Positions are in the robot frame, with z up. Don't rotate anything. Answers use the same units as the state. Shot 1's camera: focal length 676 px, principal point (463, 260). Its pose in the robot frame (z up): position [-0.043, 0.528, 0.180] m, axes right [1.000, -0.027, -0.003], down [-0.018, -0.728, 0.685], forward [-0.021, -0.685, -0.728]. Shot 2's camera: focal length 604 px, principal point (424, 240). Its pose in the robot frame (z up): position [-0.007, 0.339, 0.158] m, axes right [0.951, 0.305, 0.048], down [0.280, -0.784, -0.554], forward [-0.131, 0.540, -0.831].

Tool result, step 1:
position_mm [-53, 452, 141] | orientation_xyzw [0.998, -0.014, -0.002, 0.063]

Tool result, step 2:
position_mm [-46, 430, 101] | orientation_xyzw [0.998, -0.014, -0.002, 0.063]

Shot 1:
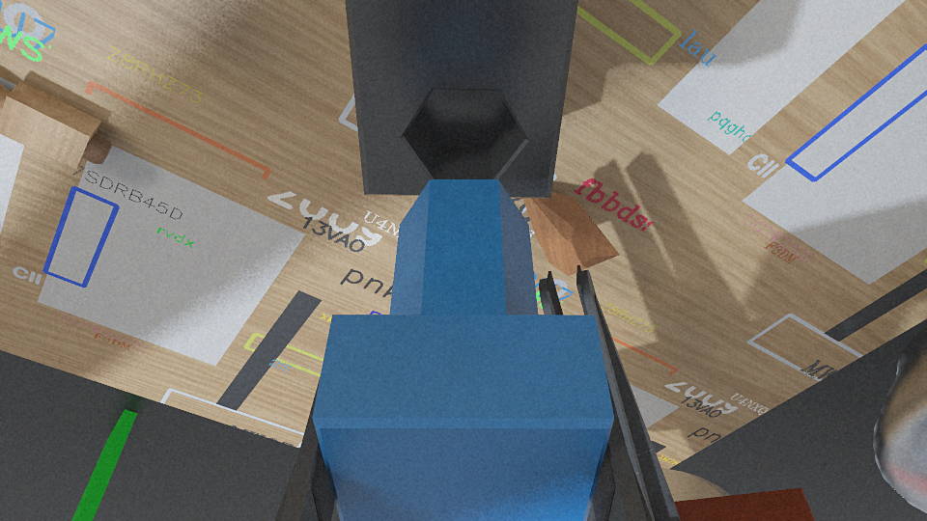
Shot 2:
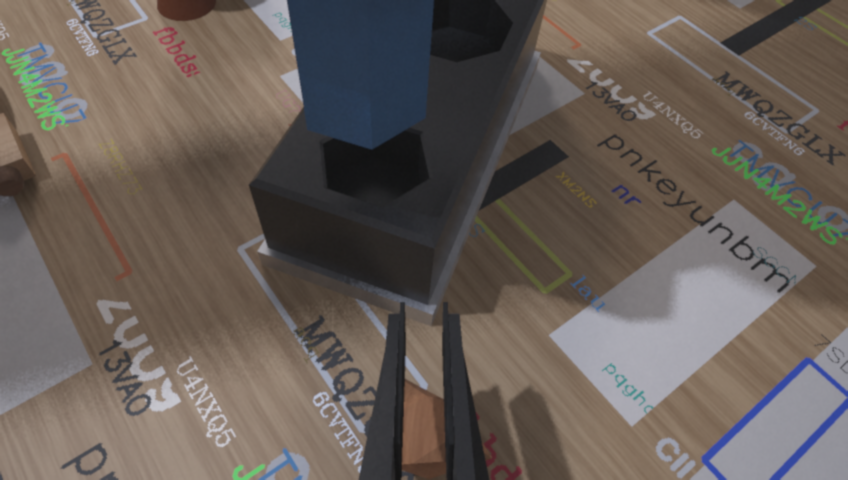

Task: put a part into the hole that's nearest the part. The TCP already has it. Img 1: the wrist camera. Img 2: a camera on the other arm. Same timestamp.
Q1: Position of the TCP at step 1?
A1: [-53, 452, 141]
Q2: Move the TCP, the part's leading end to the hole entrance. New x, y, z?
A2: [-46, 436, 77]
